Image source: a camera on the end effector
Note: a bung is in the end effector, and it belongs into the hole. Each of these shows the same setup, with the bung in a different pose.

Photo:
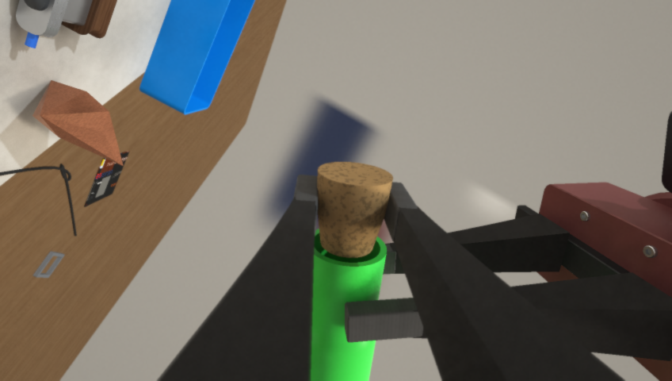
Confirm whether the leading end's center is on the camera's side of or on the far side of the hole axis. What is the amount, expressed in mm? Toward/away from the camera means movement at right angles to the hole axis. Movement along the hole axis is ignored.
0.0 mm
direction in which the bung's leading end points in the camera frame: [-0.10, 0.93, 0.35]

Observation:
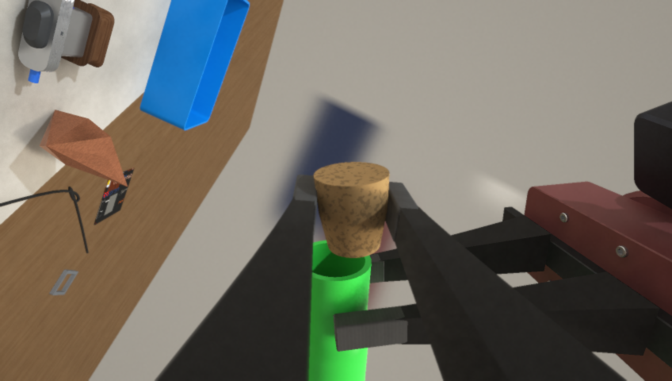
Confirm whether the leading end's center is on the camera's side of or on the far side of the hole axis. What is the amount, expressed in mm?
5.6 mm to the camera's side
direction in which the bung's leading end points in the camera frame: [0.05, 0.93, 0.36]

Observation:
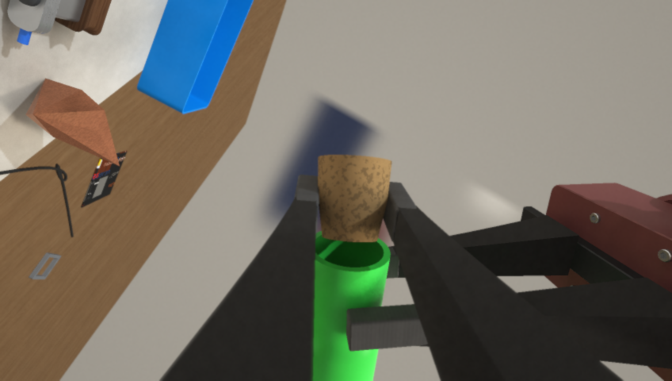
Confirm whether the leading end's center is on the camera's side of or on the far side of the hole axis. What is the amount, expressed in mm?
0.0 mm
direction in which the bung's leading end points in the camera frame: [-0.07, 1.00, -0.02]

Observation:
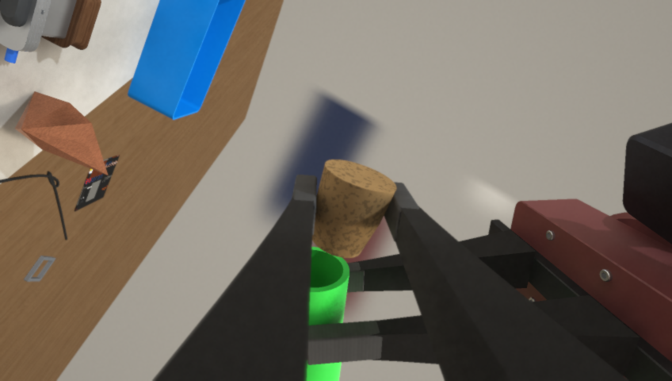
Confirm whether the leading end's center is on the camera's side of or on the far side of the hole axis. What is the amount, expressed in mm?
0.8 mm to the far side
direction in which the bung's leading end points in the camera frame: [-0.30, 0.89, 0.35]

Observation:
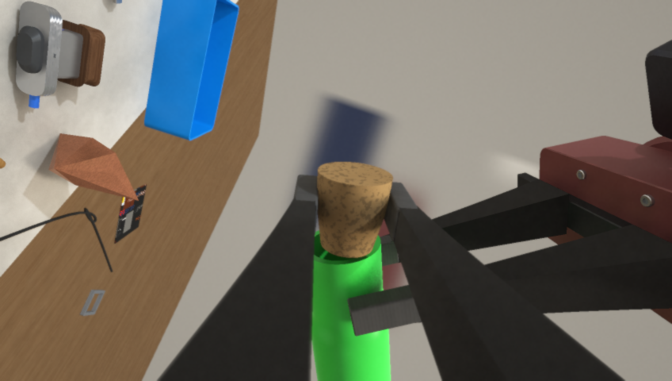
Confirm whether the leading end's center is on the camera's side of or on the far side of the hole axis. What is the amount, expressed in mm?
4.9 mm to the camera's side
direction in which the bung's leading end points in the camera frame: [-0.10, 0.93, 0.35]

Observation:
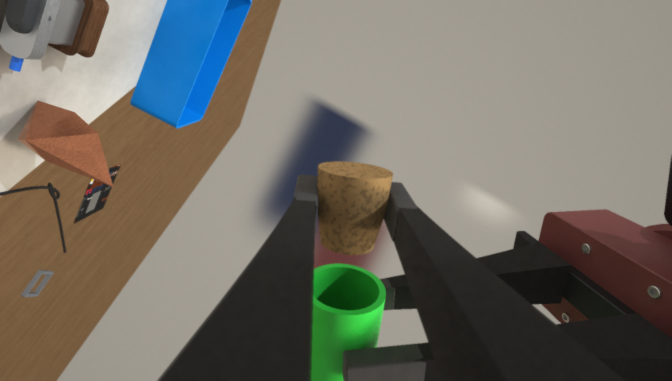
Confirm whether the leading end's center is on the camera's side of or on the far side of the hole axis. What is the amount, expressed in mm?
8.7 mm to the far side
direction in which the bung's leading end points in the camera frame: [-0.10, 0.96, 0.27]

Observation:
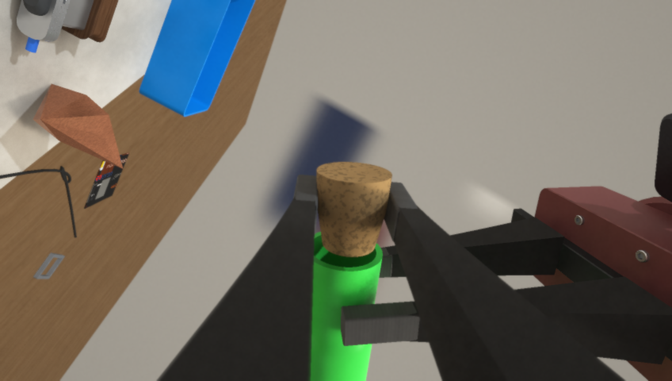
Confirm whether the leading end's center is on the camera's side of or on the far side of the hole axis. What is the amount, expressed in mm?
1.4 mm to the camera's side
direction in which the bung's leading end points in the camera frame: [-0.06, 0.94, 0.32]

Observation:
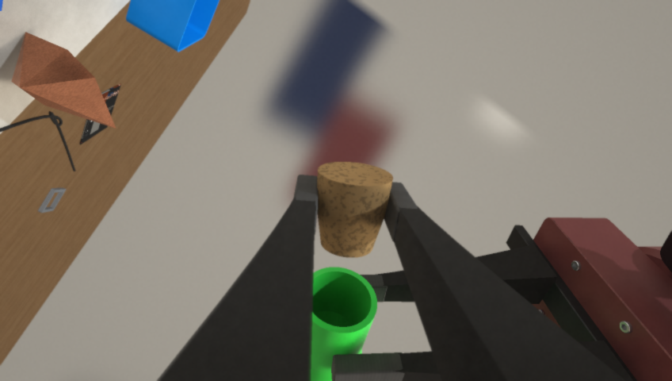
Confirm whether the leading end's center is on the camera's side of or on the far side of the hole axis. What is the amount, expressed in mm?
9.2 mm to the far side
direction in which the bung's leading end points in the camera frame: [-0.10, 0.93, 0.35]
